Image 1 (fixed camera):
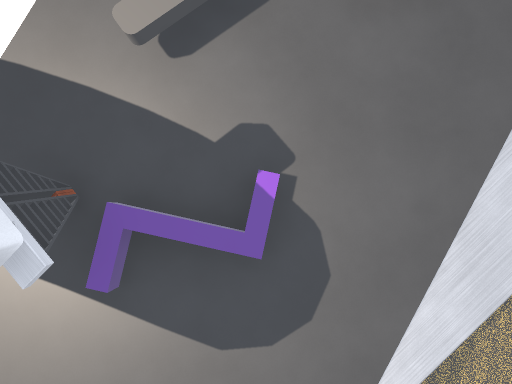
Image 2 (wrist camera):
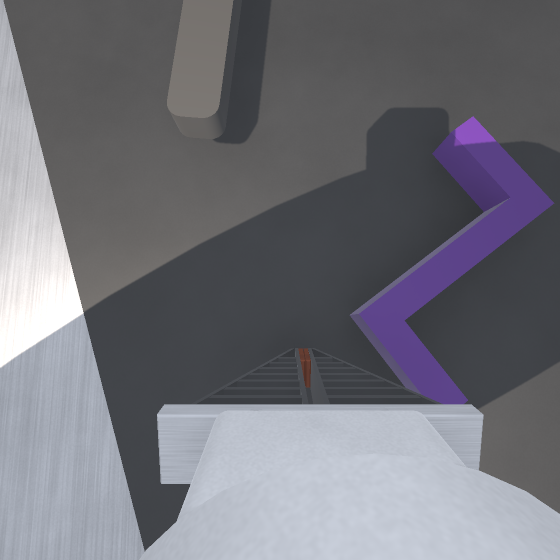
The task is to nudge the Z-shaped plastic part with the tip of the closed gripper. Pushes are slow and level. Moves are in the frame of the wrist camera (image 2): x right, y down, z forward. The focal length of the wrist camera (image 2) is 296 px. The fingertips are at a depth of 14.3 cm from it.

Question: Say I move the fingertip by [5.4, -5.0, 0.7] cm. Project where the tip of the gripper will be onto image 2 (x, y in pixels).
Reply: [408, 258]

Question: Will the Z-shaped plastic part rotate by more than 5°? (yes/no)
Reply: yes
